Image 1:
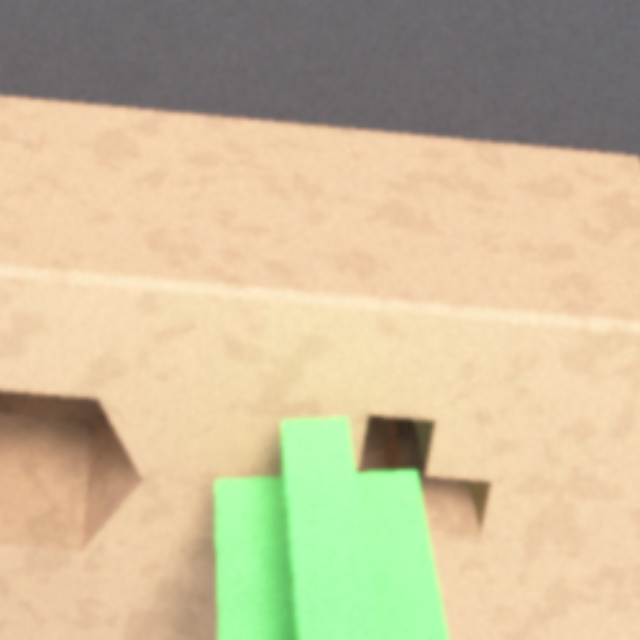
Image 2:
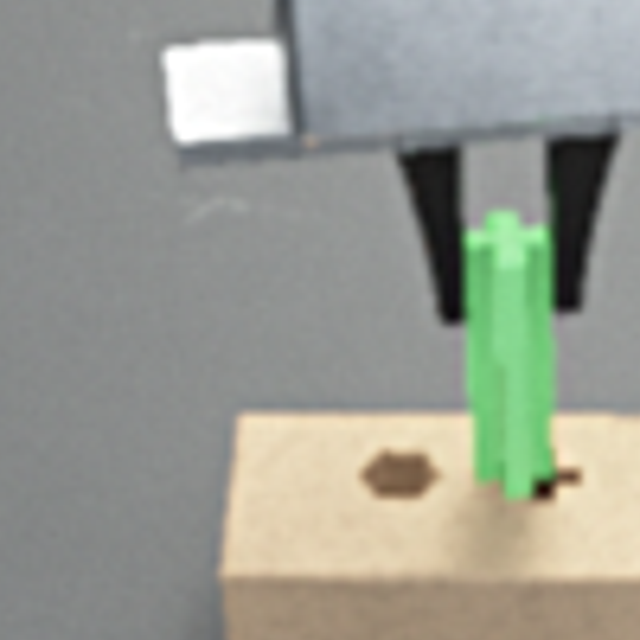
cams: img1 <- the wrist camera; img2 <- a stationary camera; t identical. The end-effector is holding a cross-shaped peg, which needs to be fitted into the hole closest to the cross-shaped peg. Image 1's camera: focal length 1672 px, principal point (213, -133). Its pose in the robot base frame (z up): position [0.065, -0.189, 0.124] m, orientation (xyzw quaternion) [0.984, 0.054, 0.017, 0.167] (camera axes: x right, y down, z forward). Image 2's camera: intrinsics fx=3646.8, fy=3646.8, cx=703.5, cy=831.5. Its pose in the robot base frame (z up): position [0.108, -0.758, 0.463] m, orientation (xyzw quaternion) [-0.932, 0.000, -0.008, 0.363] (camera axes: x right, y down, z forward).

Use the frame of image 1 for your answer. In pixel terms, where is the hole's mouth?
(387, 500)
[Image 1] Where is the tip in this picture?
(315, 493)
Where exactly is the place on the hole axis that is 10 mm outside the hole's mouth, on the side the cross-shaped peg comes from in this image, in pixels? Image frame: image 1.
(403, 603)
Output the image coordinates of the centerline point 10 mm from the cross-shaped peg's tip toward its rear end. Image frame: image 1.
(326, 596)
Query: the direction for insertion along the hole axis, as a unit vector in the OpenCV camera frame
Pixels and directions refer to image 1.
[-0.01, -0.33, 0.94]
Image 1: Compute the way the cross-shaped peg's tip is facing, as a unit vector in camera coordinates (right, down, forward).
[-0.01, -0.33, 0.94]
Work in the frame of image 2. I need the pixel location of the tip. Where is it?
(513, 474)
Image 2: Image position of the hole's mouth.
(542, 475)
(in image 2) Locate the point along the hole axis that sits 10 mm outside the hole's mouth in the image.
(541, 433)
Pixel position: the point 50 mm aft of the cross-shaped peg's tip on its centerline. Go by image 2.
(506, 252)
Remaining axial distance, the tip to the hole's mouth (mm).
0.1 mm
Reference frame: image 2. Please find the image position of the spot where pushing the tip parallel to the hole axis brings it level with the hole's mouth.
(513, 474)
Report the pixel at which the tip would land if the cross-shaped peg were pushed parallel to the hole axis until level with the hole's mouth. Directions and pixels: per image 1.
(315, 492)
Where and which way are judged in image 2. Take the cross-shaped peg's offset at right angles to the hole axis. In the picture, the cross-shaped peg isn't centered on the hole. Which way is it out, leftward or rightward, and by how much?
Leftward, 5.2 mm
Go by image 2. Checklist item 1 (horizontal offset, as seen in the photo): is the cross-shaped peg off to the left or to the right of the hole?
Left
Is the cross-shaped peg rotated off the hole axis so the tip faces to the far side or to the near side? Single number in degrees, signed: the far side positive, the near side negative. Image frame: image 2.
0
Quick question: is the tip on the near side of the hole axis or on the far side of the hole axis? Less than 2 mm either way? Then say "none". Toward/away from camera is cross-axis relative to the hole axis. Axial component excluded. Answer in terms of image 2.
none
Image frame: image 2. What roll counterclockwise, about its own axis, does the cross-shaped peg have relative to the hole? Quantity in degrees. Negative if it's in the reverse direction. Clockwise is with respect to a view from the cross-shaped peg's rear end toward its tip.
9
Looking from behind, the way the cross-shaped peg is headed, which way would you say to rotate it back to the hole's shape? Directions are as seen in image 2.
Clockwise.
